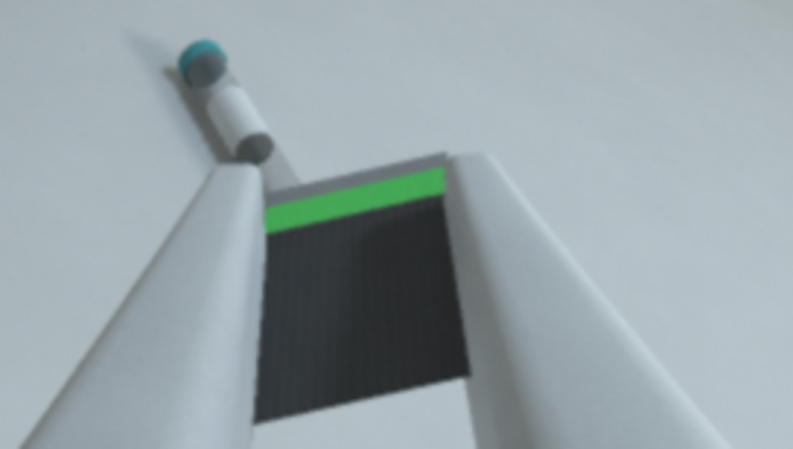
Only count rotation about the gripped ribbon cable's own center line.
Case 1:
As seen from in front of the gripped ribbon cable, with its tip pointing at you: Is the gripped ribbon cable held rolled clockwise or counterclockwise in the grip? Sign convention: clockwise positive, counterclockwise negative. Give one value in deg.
12
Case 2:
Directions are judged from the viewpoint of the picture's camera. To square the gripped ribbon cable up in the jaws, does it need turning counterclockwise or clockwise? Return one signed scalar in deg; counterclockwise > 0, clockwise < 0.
-12
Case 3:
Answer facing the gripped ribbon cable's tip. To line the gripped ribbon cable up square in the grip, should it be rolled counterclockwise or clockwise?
counterclockwise
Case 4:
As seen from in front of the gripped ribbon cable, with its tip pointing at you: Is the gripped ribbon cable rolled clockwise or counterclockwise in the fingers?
clockwise
